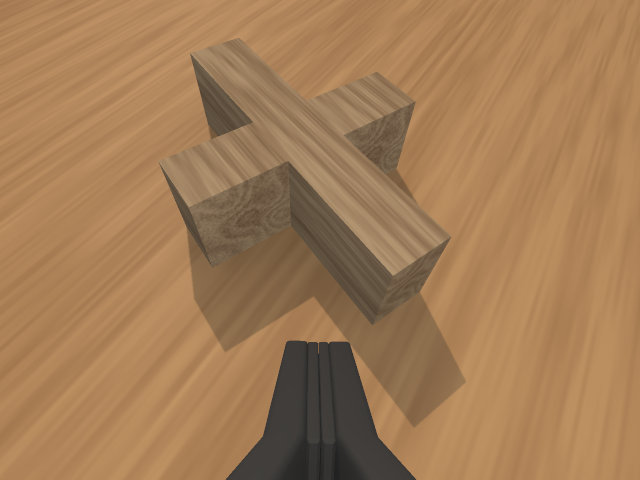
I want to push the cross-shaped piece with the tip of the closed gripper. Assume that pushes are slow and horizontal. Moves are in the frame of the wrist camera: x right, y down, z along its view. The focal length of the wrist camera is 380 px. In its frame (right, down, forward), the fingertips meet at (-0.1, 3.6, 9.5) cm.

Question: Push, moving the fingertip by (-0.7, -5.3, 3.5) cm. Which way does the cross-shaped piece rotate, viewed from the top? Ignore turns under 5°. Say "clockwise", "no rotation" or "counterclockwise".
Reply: no rotation

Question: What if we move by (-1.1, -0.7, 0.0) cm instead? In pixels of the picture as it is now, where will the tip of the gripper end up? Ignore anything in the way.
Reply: (274, 353)
